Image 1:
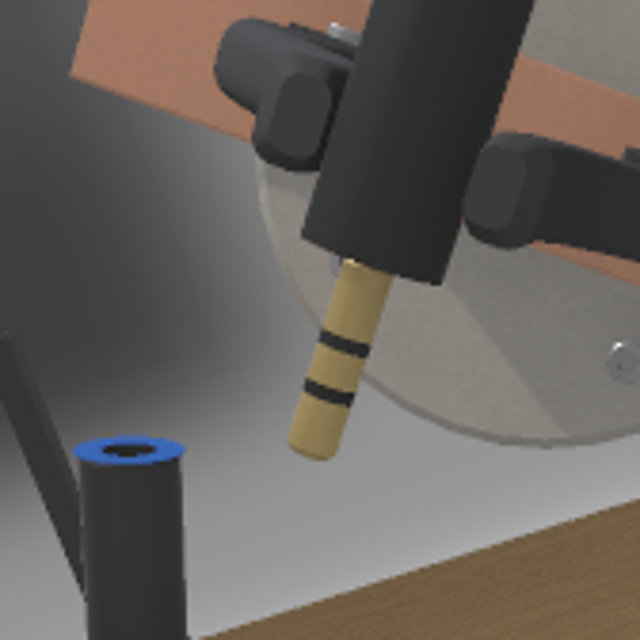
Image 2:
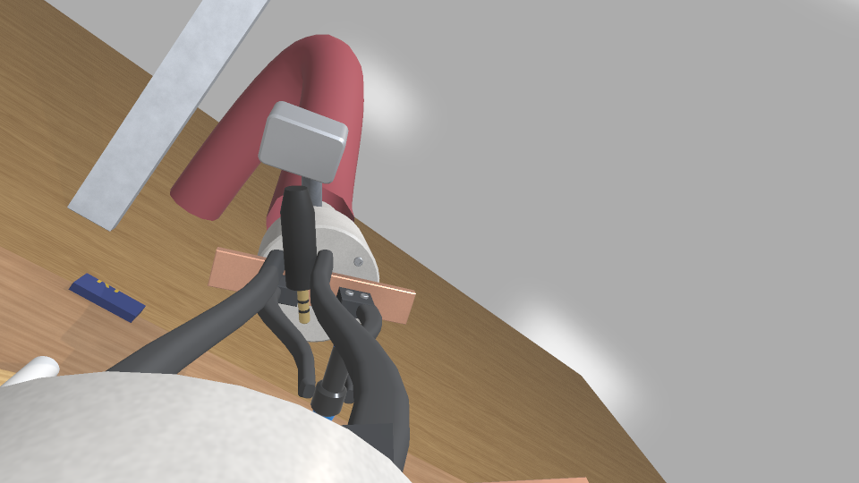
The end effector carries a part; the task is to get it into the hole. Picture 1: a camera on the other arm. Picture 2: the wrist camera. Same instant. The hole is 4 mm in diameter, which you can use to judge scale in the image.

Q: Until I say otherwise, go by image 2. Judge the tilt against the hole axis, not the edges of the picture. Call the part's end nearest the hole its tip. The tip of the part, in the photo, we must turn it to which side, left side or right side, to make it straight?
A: left
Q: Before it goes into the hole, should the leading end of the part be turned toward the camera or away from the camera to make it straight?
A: toward
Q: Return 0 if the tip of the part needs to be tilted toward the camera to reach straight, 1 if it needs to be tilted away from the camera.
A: 0
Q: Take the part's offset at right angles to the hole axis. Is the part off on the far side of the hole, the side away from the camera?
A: Yes
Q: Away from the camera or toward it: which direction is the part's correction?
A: Toward the camera.
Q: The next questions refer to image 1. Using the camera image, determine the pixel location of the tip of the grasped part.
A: (309, 454)
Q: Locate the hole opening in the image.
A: (129, 450)
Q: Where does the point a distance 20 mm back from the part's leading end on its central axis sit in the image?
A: (399, 172)
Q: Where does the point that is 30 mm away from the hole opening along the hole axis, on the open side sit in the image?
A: (109, 14)
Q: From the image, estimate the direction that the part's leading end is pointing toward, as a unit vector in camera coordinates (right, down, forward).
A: [-0.34, 0.91, 0.26]
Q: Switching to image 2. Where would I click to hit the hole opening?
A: (345, 346)
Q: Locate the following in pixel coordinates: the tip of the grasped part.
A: (304, 322)
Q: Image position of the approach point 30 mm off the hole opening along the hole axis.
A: (372, 261)
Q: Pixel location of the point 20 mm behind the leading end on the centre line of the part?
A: (301, 266)
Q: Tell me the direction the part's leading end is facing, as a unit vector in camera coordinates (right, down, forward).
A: [-0.04, 0.93, 0.36]
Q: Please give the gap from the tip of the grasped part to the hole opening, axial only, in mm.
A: 2.0
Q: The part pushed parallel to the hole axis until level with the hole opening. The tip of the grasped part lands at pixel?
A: (303, 327)
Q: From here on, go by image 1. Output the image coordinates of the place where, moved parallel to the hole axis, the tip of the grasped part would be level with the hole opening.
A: (309, 482)
